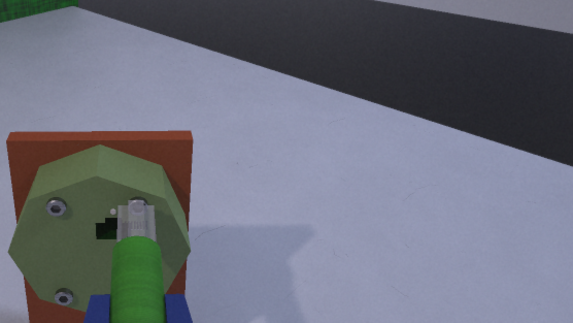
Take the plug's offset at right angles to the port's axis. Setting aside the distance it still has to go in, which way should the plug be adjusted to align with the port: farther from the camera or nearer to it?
Farther

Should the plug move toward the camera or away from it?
away

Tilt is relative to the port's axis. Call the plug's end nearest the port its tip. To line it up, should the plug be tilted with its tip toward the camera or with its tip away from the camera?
Tilt it 3.1° with its tip away from the camera.

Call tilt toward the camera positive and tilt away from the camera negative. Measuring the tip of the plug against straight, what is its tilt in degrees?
+3.1°

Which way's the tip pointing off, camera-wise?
Toward the camera.

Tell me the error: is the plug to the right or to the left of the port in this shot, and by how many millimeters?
To the right, 7.4 millimeters

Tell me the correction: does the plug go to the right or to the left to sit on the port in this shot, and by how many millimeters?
To the left, 7.4 millimeters

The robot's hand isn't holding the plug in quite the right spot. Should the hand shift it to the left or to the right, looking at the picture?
It should shift it to the left.
